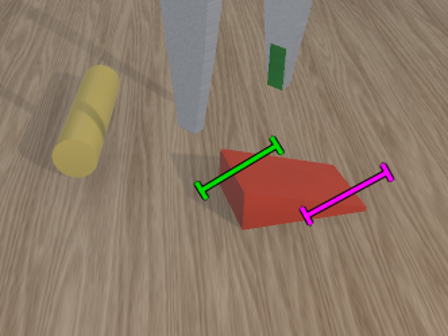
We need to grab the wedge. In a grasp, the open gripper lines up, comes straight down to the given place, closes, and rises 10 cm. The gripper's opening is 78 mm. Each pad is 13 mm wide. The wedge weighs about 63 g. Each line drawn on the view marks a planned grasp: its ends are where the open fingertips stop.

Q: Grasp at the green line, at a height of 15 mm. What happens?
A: It slips out as the fingers close.
